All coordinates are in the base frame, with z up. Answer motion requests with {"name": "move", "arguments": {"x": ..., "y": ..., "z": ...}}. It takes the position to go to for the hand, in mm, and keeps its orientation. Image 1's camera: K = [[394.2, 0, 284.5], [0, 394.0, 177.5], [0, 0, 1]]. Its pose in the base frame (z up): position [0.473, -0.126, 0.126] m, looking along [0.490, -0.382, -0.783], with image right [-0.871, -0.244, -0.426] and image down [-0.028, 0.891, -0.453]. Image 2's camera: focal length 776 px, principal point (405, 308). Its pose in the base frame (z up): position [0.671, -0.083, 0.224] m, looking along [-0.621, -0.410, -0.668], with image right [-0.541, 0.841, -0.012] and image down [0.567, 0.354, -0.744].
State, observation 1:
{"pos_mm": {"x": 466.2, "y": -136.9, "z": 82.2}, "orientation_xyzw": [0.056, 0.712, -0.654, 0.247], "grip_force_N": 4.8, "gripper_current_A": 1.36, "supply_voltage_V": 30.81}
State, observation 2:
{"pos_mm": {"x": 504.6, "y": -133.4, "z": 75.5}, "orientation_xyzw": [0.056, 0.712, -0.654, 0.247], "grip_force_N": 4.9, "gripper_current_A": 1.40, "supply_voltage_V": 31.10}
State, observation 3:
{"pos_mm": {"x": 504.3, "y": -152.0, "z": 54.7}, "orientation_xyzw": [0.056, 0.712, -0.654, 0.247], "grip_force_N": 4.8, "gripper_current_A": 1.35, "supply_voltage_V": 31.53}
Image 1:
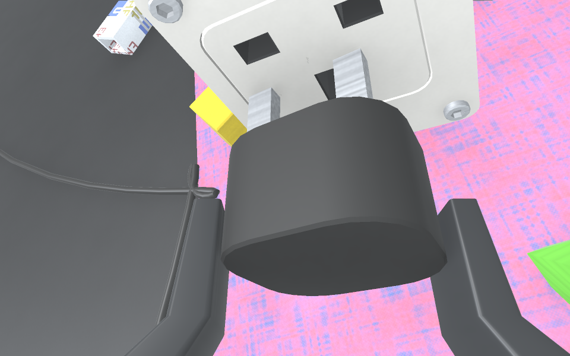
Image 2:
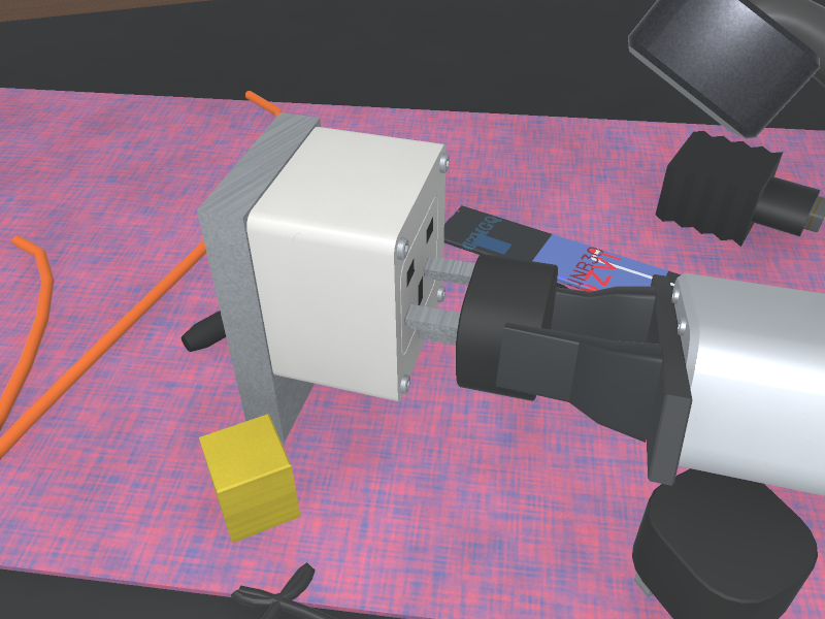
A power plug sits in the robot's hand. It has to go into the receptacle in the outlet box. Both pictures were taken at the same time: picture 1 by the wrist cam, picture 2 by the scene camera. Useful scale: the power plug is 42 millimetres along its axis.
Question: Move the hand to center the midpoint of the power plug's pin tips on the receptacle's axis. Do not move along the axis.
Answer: {"name": "move", "arguments": {"x": 500.3, "y": -153.2, "z": 66.6}}
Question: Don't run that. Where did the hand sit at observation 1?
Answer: {"x": 466.2, "y": -136.9, "z": 82.2}
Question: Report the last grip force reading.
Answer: 4.8 N
